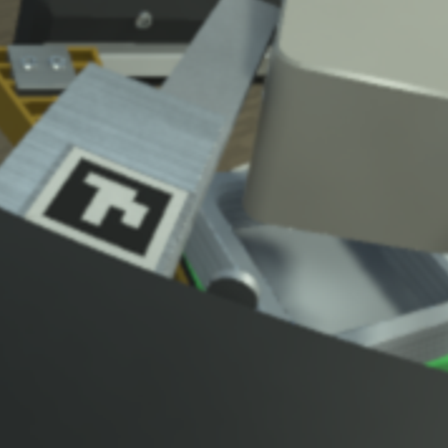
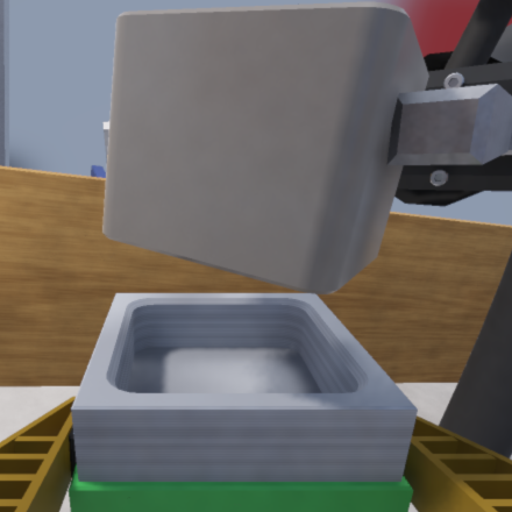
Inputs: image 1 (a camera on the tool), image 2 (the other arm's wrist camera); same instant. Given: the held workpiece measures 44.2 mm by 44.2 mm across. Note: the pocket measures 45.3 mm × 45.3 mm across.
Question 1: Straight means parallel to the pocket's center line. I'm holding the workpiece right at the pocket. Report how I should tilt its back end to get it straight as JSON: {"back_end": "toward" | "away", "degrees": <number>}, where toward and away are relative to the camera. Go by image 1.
{"back_end": "away", "degrees": 6}

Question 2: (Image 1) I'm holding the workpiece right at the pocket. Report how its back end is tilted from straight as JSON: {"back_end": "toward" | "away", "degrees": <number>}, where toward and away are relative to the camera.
{"back_end": "toward", "degrees": 6}

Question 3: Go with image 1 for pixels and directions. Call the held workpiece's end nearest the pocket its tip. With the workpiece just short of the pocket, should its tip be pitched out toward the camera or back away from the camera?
Out toward the camera

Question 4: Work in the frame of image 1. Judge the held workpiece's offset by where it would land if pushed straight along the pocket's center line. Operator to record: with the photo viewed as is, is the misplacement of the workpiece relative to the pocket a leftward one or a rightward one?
Leftward

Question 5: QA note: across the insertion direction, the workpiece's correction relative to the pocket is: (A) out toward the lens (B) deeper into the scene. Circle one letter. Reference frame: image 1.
B

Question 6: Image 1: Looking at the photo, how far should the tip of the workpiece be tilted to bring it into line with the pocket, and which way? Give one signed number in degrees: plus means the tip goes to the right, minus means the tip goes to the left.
-4°

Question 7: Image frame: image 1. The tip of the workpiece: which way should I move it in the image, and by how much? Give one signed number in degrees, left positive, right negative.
4°

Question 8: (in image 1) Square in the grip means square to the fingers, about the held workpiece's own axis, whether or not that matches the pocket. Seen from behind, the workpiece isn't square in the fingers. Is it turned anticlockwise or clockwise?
anticlockwise

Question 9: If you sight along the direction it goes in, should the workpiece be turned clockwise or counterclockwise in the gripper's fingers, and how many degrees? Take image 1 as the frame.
Clockwise, 6 degrees

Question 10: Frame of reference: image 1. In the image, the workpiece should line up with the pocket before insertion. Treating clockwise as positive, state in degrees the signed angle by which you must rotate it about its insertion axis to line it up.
-32°

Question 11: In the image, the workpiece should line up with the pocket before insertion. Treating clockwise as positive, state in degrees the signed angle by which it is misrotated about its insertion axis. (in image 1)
+32°
